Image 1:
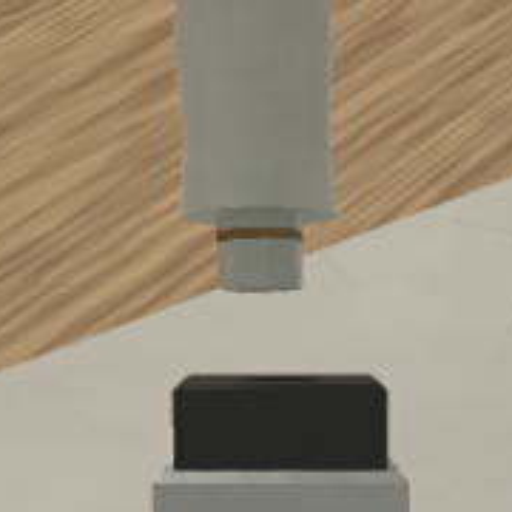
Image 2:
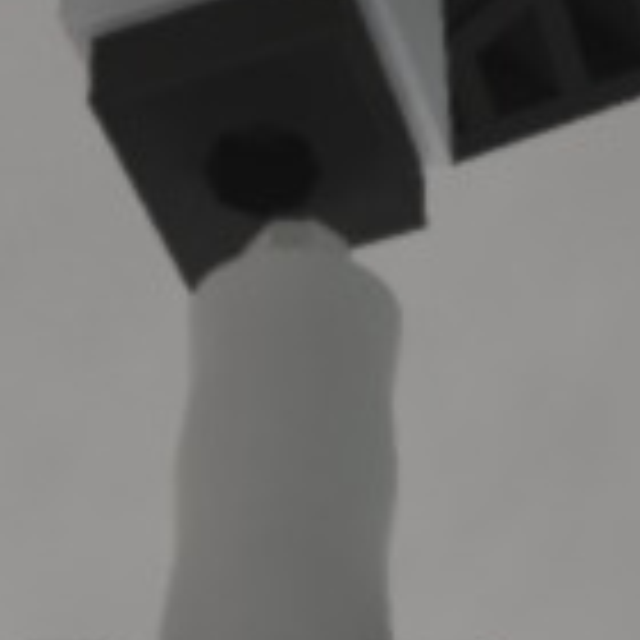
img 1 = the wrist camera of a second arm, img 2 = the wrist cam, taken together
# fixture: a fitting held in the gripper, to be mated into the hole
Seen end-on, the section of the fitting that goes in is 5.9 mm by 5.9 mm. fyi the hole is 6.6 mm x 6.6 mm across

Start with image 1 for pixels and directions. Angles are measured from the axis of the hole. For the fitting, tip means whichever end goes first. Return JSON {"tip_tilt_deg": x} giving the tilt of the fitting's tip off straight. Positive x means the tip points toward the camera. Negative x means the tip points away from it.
{"tip_tilt_deg": 4}
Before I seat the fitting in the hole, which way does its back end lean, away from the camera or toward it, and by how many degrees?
Away from the camera, by 4 degrees.
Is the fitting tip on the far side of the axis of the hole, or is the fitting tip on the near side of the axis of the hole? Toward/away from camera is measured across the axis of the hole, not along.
near side
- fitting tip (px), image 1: [261, 289]
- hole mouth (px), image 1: [280, 378]
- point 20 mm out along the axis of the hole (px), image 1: [277, 101]
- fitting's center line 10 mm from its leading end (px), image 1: [256, 149]
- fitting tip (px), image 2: [299, 257]
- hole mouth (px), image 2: [262, 171]
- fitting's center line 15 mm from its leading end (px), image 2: [286, 456]
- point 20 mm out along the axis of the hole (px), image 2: [262, 418]
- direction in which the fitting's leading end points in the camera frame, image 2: [0.03, -0.86, 0.51]
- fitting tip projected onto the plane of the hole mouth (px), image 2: [297, 180]
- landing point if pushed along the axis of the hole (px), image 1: [262, 380]
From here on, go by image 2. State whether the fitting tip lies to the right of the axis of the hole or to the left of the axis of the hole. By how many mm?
2 mm right
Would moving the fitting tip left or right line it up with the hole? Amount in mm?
2 mm left
